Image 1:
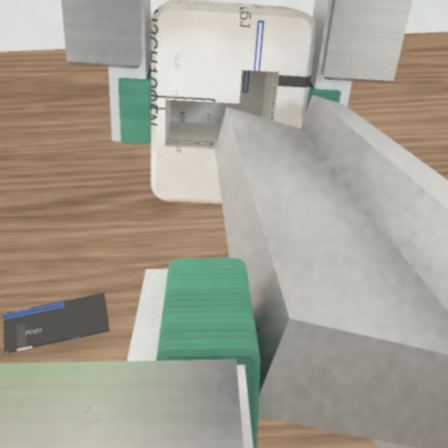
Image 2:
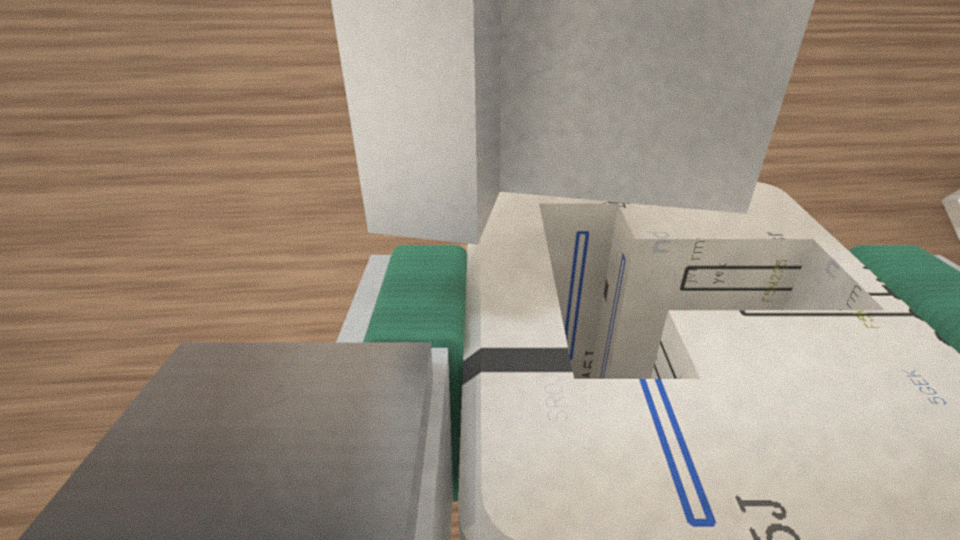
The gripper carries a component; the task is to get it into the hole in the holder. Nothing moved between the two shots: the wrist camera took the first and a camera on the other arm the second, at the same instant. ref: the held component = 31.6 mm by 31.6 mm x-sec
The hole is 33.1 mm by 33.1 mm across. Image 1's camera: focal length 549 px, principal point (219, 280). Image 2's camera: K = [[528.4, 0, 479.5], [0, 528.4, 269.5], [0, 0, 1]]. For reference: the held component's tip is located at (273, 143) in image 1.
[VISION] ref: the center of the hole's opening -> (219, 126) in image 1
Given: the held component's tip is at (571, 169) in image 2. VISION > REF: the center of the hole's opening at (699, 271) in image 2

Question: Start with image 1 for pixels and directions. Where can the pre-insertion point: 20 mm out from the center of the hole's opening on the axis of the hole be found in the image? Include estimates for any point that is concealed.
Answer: (221, 142)
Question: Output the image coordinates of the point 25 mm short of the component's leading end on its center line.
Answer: (285, 167)
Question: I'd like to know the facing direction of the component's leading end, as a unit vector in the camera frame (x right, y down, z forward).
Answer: [-0.04, -0.46, 0.89]
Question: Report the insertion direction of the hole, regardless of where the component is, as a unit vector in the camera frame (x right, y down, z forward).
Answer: [-0.03, -0.48, 0.88]
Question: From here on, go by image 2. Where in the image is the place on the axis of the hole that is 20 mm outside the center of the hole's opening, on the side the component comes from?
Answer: (750, 91)
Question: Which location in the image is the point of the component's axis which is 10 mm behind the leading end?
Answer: (580, 69)
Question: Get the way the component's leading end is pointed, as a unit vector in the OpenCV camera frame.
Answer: [0.01, 0.81, 0.58]
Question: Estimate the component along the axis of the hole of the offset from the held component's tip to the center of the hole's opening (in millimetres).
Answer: 11.6
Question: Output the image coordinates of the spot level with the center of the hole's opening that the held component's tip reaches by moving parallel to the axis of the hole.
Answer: (561, 263)
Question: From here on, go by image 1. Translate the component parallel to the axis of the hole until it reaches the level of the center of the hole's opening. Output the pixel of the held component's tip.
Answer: (268, 134)
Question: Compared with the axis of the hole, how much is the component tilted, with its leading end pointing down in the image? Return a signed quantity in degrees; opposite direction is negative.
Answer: 1
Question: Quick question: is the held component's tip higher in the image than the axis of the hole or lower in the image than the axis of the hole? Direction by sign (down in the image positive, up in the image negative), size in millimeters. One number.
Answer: 2.5
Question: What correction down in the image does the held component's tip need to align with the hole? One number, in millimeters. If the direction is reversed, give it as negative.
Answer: -2.5
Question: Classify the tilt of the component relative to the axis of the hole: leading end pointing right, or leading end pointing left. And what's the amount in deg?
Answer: 1° left
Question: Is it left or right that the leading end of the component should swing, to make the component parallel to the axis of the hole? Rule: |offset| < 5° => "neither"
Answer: neither
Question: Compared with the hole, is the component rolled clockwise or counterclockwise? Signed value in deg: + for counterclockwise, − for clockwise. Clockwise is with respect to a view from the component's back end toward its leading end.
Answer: -13
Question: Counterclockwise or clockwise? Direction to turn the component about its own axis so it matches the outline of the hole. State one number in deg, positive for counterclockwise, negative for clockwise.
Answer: 13
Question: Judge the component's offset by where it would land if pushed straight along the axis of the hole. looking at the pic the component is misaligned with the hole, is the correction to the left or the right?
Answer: to the left
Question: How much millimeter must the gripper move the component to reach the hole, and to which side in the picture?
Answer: 15.2 mm to the left
